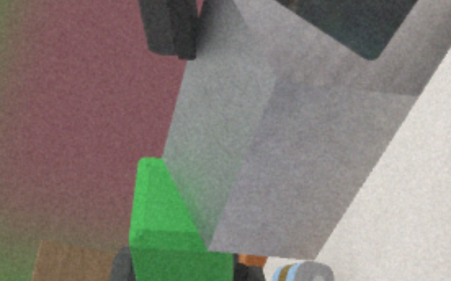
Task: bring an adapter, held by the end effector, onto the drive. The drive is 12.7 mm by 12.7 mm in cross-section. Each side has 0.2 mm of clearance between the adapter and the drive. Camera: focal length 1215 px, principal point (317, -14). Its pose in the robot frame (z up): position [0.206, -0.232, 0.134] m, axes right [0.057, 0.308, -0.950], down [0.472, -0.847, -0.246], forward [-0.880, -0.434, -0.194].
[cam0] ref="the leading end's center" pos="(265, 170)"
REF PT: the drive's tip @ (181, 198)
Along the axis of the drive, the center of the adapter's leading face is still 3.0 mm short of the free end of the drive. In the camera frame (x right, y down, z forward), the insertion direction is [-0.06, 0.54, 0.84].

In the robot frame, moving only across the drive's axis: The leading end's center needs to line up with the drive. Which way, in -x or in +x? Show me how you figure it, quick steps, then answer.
Move right ≈ -11.1 mm, along [-0.02, 0.29, -0.96]
Move away from the camera ≈ -2.3 mm, along [-0.87, 0.47, 0.16]
x: -11.1 × -0.02 + -2.3 × -0.87 = 2.2 mm
=> +x
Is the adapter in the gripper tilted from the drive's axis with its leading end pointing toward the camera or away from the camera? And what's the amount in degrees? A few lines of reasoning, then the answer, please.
Leading end at (265, 170)
30 mm back along its center line: (312, 64)
If it were straight, that would be at (271, 58)
The difference has a component of 4.7 px toward the camera
At about 7.96 px/mm, that's 4.7 / 7.96 = 0.6 mm
Its back end leans asin(0.6 / 30) = 1° that way, so its leading end points away from the camera
=> Away, 1°
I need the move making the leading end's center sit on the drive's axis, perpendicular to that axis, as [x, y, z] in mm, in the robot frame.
[2.3, -4.3, 10.2]
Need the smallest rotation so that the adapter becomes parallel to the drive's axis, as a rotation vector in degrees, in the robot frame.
[8, -4, 0]
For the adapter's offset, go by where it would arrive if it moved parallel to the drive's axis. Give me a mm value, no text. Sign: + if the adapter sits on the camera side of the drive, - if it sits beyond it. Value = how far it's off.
-2.3
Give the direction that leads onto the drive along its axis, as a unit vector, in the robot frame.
[-0.49, -0.84, -0.24]
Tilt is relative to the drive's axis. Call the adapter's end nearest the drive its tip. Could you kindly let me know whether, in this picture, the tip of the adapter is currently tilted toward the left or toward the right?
The tip is tilted toward the left.
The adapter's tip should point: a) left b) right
b
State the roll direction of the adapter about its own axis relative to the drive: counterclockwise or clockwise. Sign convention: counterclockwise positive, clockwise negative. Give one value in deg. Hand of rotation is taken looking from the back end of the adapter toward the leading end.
-29
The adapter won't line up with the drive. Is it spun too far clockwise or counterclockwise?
It's spun 29° too far clockwise.
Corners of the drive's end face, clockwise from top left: (145, 159), (224, 163), (217, 238), (136, 234)
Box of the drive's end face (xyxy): [136, 159, 224, 238]
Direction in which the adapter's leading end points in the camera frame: [-0.21, 0.52, 0.83]
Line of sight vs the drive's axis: 23°
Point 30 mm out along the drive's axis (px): (171, 92)
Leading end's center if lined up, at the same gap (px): (180, 189)
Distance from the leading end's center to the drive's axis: 11.3 mm
